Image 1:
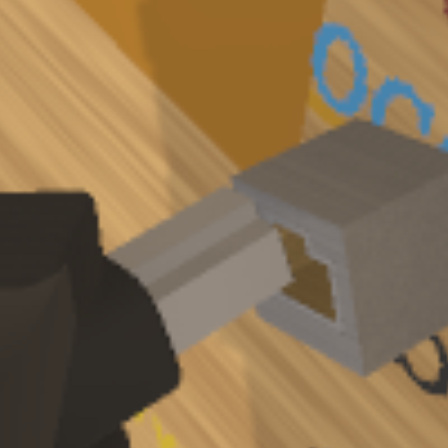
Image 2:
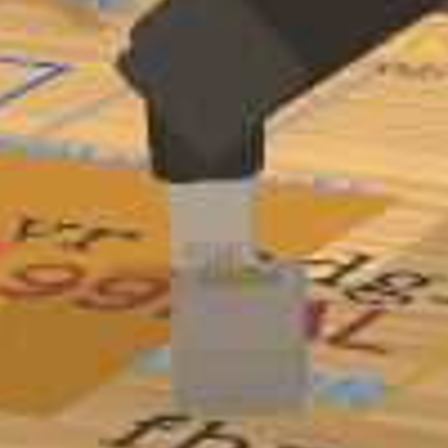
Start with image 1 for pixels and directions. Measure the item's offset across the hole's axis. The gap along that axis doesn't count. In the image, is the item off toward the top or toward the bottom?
Top
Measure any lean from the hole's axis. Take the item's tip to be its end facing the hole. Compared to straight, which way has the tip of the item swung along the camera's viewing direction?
Toward the camera
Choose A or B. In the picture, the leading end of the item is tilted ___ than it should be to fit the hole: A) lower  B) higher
B
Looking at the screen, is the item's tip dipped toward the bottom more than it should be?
No
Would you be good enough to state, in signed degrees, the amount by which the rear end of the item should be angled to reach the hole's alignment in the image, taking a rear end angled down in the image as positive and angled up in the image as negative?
-4.3°
